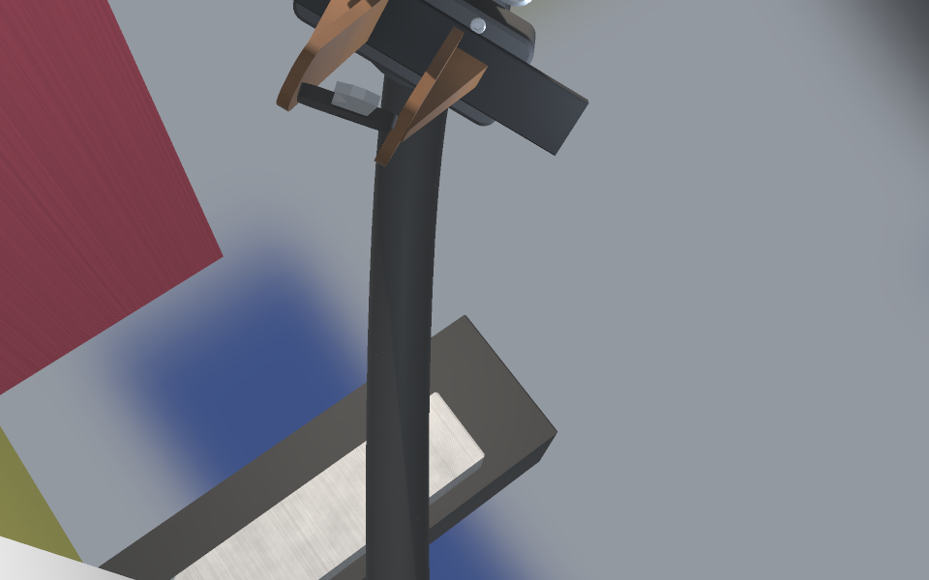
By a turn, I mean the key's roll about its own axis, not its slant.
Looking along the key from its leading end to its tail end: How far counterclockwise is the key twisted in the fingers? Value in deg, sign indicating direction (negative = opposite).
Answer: 11.6

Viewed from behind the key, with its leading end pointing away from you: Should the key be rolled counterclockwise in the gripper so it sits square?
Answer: Yes
